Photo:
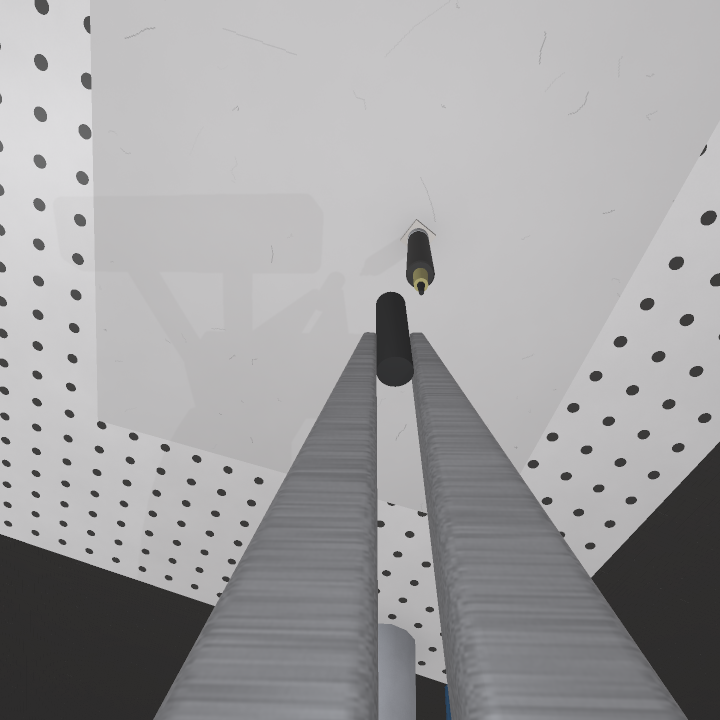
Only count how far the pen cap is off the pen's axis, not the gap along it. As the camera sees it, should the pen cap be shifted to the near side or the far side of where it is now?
the near side
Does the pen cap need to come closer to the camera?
Yes.
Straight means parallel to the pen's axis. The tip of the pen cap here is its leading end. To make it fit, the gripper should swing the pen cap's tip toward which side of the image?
Right
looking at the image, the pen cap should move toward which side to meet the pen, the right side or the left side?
the right side
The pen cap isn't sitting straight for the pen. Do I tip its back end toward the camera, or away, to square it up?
Toward
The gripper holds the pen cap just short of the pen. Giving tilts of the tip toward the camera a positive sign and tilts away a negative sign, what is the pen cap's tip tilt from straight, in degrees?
+9°
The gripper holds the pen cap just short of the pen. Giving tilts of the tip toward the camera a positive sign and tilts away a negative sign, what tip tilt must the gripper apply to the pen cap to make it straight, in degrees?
-9°
